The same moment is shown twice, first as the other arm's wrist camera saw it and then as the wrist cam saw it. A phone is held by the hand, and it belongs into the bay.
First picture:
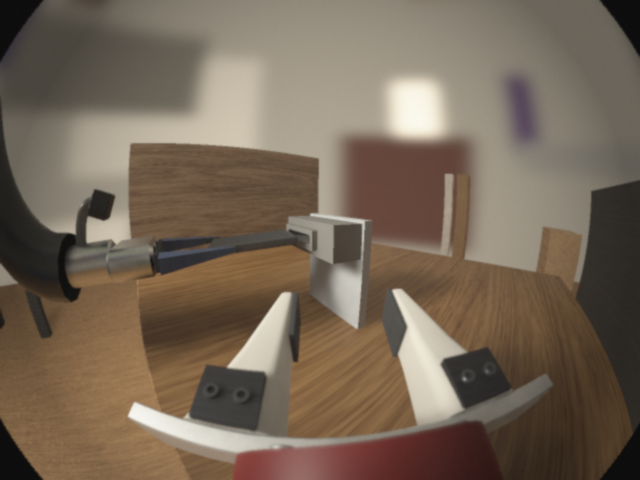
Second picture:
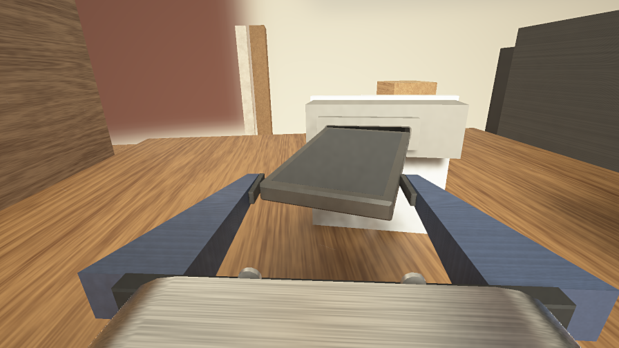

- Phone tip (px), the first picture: (291, 235)
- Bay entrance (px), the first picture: (297, 236)
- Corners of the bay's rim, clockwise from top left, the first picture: (288, 229), (309, 235), (309, 244), (288, 236)
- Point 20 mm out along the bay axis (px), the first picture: (282, 237)
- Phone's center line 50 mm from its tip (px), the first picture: (251, 241)
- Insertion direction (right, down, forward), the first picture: [0.86, -0.08, 0.50]
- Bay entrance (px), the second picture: (366, 133)
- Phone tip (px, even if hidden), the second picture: (365, 135)
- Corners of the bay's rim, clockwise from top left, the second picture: (325, 126), (410, 127), (409, 141), (325, 139)
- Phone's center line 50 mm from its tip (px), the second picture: (348, 159)
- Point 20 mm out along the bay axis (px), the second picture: (366, 139)
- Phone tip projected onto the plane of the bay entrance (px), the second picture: (365, 132)
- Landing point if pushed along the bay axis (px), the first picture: (297, 235)
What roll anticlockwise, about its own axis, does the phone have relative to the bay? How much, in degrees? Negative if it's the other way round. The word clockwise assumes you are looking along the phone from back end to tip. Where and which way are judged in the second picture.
0
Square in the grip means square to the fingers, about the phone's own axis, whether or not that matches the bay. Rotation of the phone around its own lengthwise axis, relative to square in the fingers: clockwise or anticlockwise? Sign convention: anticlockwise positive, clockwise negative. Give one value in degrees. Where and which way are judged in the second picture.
+1
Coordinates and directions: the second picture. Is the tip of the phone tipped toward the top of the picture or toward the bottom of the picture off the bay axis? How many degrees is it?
Up, 5°
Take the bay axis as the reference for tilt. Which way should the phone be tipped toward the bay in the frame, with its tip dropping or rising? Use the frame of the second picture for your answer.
dropping
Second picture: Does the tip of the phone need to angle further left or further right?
Further left
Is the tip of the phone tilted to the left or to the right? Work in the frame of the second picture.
The tip is tilted to the right.
